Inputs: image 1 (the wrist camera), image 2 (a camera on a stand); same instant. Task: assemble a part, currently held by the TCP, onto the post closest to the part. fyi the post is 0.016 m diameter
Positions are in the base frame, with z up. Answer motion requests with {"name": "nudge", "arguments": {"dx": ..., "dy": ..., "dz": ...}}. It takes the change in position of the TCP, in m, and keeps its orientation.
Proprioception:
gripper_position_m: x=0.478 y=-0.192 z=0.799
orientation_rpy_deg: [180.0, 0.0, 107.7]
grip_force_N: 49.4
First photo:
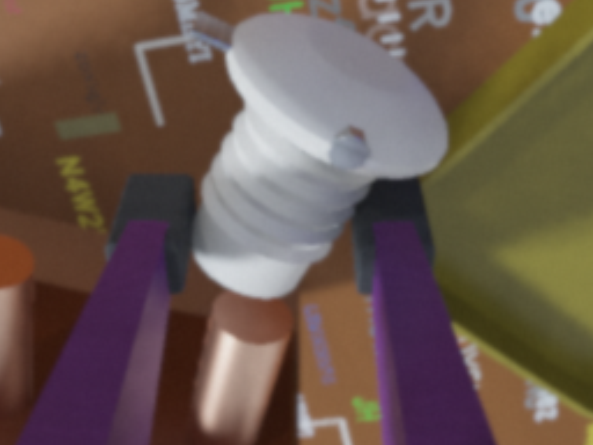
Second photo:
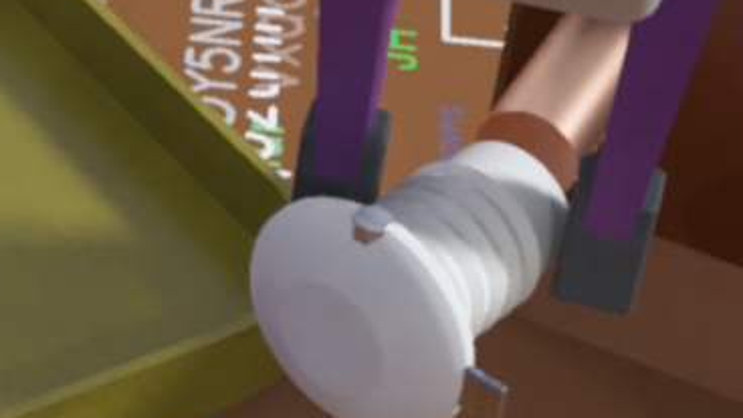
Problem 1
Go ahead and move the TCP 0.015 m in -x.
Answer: {"name": "nudge", "arguments": {"dx": -0.015, "dy": 0.000, "dz": 0.000}}
